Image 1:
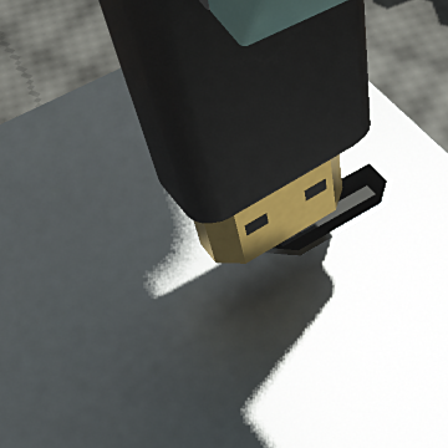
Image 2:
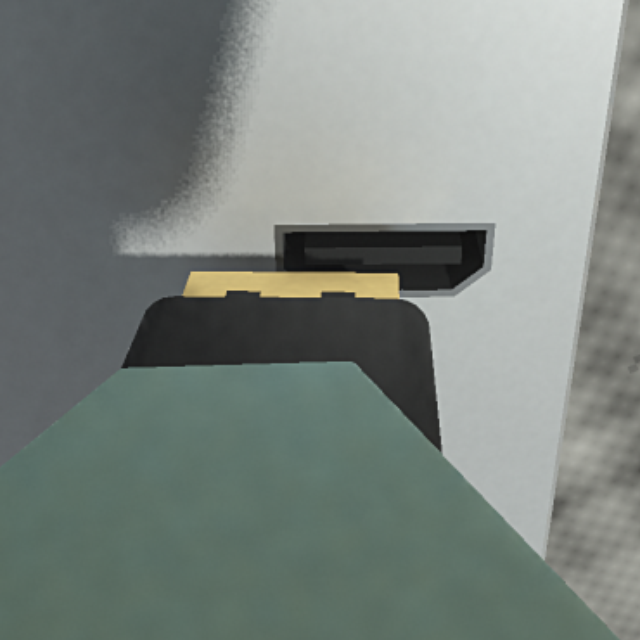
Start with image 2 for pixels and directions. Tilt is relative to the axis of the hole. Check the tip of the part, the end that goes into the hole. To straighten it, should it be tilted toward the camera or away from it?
Toward the camera

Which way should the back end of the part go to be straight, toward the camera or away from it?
Away from the camera, by 7.3°.

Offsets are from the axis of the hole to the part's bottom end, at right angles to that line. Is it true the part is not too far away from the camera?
No

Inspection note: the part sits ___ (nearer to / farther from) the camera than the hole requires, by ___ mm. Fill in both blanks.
Farther from, 0.8 mm

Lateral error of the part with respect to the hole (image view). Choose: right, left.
Left

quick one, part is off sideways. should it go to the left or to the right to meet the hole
to the right

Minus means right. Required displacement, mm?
-6.3 mm

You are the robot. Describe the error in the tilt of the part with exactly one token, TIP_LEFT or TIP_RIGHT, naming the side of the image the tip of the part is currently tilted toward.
TIP_RIGHT

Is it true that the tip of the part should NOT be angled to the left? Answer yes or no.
no

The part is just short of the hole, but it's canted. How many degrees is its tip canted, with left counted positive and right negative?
-2.2°
